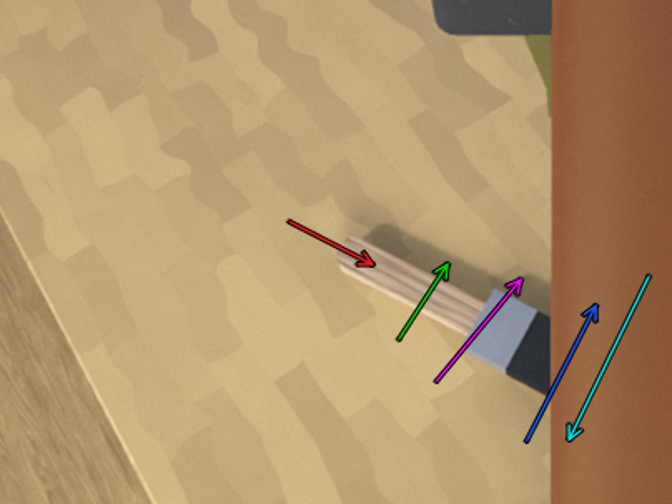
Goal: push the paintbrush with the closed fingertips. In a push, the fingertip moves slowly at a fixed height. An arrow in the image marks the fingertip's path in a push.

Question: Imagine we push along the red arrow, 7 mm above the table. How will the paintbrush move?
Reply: It slides along with almost no turn.
